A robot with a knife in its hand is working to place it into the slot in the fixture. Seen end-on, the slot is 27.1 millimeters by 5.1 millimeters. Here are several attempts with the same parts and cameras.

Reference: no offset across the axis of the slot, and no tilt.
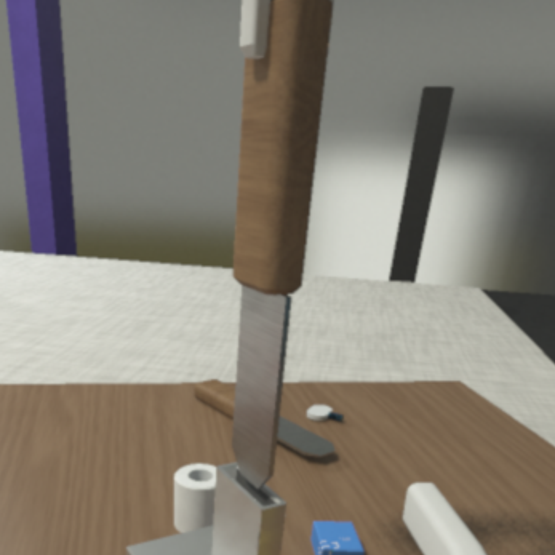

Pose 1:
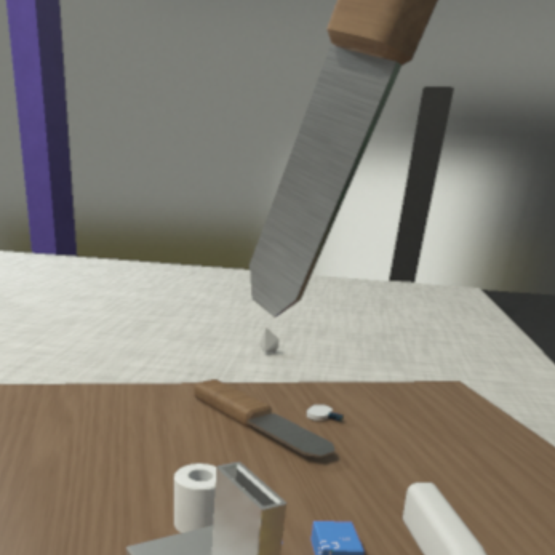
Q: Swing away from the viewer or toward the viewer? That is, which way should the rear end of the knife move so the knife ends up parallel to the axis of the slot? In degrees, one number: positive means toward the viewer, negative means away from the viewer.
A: -3
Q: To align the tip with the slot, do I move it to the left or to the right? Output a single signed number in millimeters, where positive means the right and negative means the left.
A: 0
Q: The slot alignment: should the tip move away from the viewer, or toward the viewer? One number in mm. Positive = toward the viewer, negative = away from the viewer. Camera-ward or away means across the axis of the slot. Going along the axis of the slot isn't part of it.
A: 0
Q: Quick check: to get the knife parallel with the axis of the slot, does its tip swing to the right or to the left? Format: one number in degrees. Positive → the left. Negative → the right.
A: -17
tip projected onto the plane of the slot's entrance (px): (249, 484)

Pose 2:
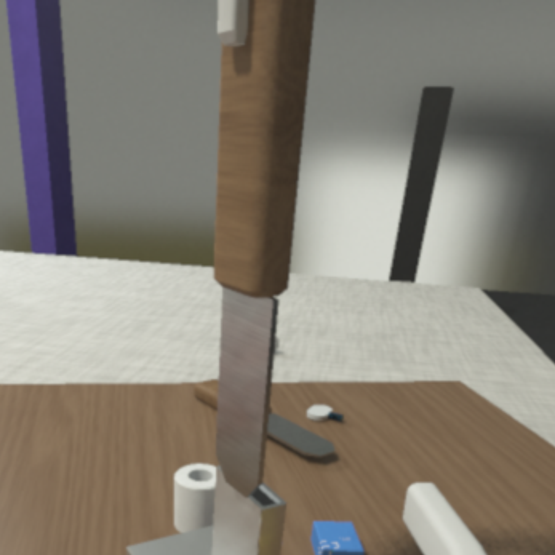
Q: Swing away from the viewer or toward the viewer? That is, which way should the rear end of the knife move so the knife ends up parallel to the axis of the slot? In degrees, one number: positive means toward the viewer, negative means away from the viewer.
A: -1
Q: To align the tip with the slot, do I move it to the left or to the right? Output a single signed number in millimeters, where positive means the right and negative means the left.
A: 4
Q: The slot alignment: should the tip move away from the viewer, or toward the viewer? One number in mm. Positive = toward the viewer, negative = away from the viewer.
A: -8
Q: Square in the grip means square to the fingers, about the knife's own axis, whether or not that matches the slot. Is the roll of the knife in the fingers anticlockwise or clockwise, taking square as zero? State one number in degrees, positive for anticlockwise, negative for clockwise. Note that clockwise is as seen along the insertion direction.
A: 0
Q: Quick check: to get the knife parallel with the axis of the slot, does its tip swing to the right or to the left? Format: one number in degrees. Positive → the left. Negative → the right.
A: 0
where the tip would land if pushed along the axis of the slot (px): (236, 495)
